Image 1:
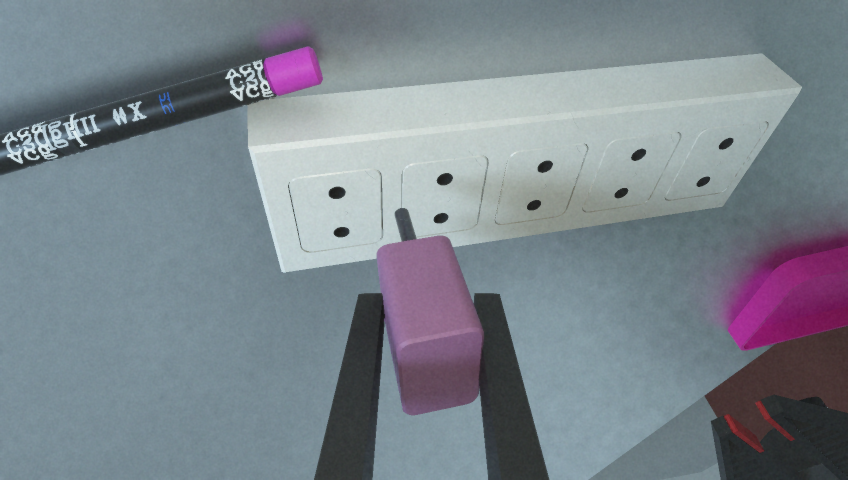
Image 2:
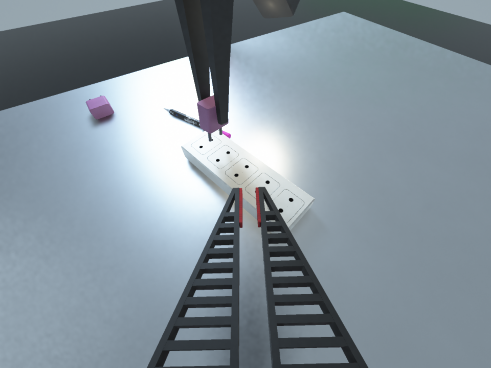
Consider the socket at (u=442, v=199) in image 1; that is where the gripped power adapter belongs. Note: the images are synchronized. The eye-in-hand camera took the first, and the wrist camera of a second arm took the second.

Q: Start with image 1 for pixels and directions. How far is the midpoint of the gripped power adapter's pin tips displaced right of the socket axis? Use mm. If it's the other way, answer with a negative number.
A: -16.0
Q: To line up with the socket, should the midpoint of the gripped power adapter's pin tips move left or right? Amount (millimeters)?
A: right, 16.0 mm
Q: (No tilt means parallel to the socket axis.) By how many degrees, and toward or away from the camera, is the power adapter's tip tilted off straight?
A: 6 degrees, away from the camera.
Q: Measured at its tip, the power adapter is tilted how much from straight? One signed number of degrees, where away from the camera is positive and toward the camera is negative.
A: +6°
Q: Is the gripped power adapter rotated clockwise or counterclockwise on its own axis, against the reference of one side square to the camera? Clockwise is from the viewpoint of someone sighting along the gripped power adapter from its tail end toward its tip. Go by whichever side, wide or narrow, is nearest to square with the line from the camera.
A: clockwise
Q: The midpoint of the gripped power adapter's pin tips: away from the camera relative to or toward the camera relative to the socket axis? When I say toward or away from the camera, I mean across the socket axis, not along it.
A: toward
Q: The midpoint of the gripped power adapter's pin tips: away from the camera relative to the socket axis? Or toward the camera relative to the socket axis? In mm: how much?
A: toward, 9.9 mm
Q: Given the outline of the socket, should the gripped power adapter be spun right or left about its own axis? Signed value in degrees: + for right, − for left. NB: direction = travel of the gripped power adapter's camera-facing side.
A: 2
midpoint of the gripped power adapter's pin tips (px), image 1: (402, 235)
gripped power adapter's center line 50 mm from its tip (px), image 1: (440, 373)
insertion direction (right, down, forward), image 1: [-0.22, -0.75, 0.63]
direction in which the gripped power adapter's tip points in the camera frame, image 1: [-0.21, -0.67, 0.71]
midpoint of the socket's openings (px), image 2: (223, 156)
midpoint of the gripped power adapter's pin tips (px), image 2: (215, 137)
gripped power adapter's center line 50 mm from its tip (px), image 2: (212, 101)
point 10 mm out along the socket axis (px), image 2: (222, 151)
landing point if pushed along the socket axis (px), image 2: (217, 147)
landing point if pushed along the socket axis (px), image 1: (391, 194)
